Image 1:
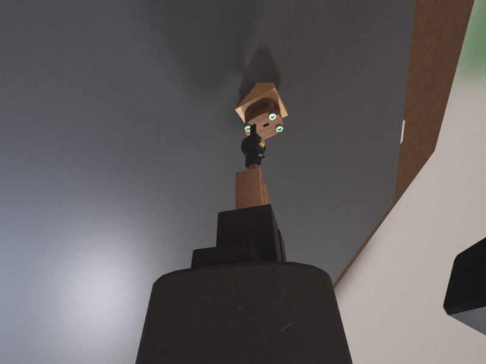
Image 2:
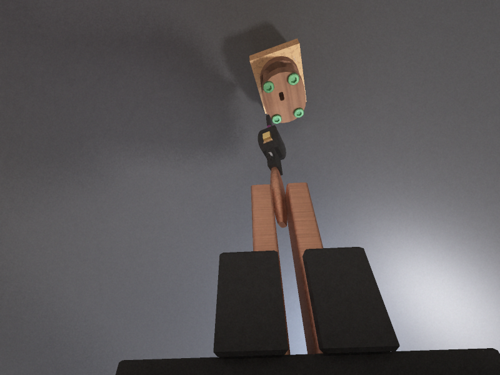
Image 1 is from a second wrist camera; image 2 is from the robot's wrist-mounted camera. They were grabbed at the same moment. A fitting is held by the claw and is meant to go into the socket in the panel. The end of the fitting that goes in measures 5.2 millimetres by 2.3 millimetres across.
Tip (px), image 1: (253, 125)
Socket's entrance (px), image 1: (266, 125)
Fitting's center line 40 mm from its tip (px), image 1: (253, 162)
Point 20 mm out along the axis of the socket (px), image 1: (268, 140)
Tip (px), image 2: (268, 117)
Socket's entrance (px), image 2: (281, 96)
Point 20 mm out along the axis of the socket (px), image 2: (285, 115)
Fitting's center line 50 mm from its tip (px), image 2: (276, 181)
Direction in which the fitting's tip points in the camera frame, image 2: [-0.03, -0.81, 0.58]
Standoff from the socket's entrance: 7.2 mm
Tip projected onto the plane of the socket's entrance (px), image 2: (267, 111)
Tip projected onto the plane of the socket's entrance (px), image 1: (252, 120)
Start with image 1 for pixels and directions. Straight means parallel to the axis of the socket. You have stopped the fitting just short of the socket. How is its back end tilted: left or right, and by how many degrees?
Left, 3°
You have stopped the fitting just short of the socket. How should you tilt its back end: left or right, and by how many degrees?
Right, 3°
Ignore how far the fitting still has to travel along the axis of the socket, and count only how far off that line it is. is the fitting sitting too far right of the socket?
no
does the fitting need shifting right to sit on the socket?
yes
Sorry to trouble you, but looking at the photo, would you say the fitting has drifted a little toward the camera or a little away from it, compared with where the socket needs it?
toward
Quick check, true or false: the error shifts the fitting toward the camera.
True
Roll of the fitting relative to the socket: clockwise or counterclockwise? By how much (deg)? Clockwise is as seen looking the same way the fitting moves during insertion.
Can't tell exactly from this view: somewhere between 3° counterclockwise and 32° counterclockwise. I'd look again from closer, or from another side.
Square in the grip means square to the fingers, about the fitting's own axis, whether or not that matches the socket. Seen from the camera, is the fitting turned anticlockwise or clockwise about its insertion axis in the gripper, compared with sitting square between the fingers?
Anticlockwise
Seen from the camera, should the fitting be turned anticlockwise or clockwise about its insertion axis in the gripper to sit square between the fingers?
Clockwise
